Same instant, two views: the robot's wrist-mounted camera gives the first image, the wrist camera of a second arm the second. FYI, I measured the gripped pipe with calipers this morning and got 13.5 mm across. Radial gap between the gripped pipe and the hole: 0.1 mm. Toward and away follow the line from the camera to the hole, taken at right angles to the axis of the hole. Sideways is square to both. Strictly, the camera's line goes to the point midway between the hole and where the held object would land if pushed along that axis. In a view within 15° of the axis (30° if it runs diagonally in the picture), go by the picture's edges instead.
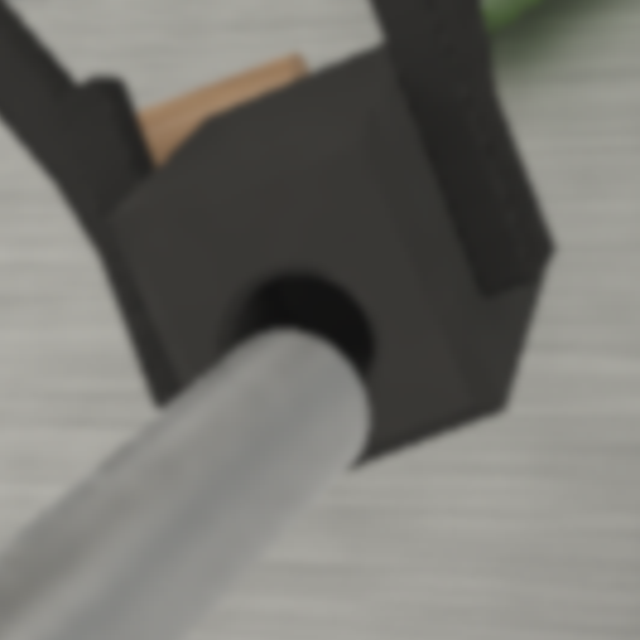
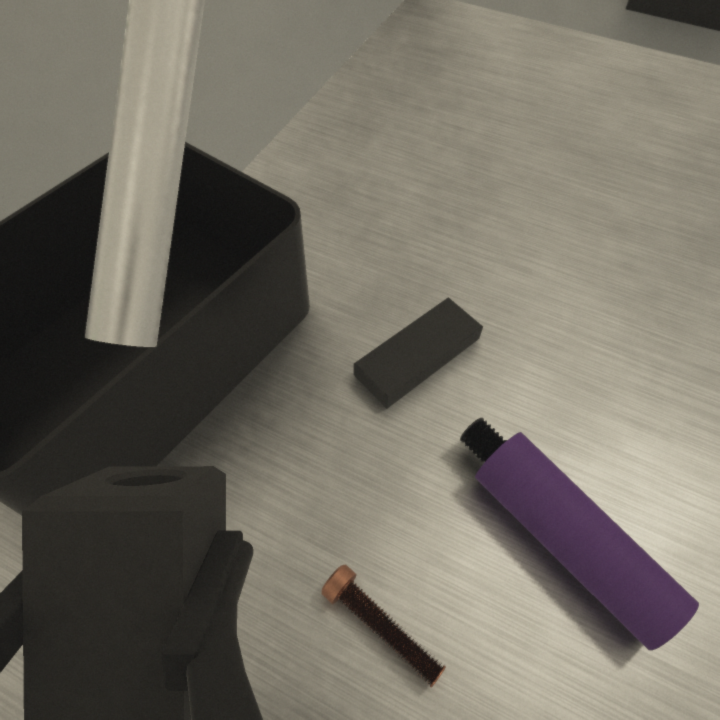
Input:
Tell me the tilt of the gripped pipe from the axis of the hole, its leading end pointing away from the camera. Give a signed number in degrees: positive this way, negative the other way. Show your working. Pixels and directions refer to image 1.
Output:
Leading end at [291, 410]
30 mm back along its center line: [155, 537]
If it were straight, that would be at [222, 535]
The difference has a component of 37.3 px away from the camera
At about 12.73 px/mm, that's 37.3 / 12.73 = 2.9 mm
Its rear end leans asin(2.9 / 30) = 6° that way, so its leading end points toward the camera
So: -6
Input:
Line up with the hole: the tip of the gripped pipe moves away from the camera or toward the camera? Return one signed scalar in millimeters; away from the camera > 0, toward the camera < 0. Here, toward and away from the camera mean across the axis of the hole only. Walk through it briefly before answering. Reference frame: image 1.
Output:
Image 1: leading end at [291, 410], hole at [300, 347]
Image 2: leading end at [121, 341], hole at [147, 476]
Let g be the gap along the axis, d the offset away from image 1's camera, and s the offset to the right in image 1
s ≈ 2.0 mm
In image 1 it looks 4.9 mm out along the axis: 0.32 g + 0.95 d - 0.01 s = 4.9
In image 2 it looks 27.3 mm out along the axis: 0.98 g + 0.06 d + 0.19 s = 27.3
Solving: g = 27.7 mm, d = -4.2 mm
So: 4.2
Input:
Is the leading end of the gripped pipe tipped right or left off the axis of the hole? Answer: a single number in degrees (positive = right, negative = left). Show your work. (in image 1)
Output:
Leading end at [291, 410]
30 mm back along its center line: [155, 537]
If it were straight, that would be at [222, 535]
The difference has a component of 58.8 px left
At about 13.73 px/mm, that's 58.8 / 13.73 = 4.3 mm
Its rear end leans asin(4.3 / 30) = 8° that way, so its leading end points right
So: 8
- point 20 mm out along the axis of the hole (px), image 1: [263, 412]
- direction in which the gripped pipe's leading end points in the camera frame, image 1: [0.33, -0.24, 0.91]
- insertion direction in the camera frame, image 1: [0.16, -0.23, 0.96]
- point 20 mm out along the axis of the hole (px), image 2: [146, 379]
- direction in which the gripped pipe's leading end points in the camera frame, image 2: [-0.16, 0.99, 0.06]
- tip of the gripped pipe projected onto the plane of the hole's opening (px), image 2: [122, 478]
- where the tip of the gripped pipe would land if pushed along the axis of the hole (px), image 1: [340, 319]
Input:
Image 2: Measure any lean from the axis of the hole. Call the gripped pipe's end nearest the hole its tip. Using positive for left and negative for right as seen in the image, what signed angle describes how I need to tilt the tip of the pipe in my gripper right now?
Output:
-8°
